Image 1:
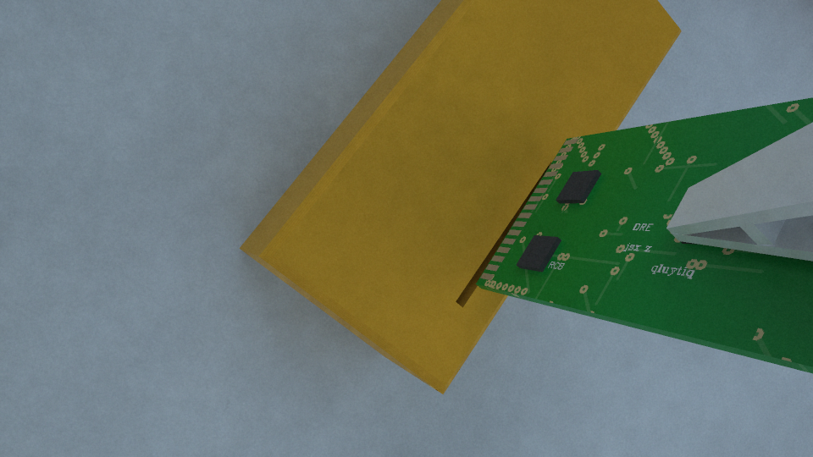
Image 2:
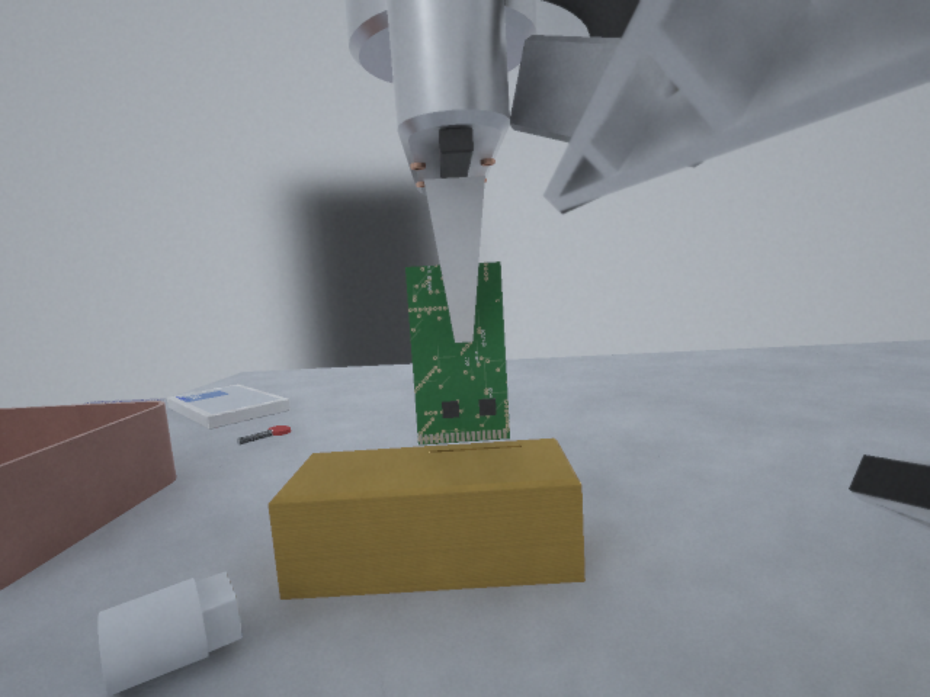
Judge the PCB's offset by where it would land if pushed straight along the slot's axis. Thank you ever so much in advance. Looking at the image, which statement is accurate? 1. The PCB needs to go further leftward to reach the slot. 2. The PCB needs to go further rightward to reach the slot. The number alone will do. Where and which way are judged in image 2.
2
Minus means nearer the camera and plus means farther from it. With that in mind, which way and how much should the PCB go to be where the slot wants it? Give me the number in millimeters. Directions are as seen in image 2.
+1.4 mm
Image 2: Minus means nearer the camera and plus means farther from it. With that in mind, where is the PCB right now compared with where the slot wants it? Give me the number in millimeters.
-1.4 mm
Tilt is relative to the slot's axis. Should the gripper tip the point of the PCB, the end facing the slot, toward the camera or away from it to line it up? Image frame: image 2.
Away from it
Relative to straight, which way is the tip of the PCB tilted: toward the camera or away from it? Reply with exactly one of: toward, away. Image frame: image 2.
toward
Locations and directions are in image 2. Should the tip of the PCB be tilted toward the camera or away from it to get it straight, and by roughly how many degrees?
Away from the camera, 2°
